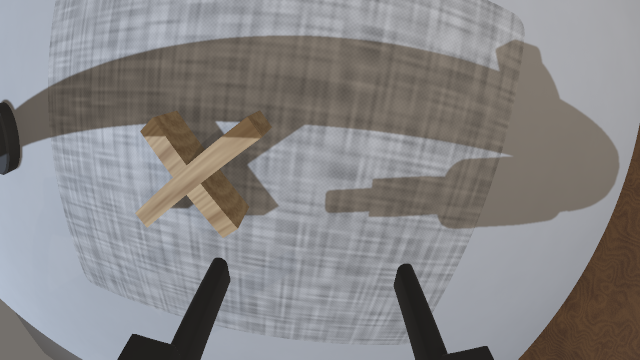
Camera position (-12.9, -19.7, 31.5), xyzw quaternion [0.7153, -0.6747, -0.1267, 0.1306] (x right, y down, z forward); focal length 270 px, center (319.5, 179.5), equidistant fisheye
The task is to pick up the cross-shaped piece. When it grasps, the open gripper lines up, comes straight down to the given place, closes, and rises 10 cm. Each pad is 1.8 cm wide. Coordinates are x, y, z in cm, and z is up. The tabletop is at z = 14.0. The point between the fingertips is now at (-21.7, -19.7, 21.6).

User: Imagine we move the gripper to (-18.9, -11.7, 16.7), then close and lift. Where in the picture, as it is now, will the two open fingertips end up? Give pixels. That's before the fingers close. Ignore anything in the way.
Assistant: (140, 176) and (250, 179)

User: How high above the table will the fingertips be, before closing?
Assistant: 2.7 cm

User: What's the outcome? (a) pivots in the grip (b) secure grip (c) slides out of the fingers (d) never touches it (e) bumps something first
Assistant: b
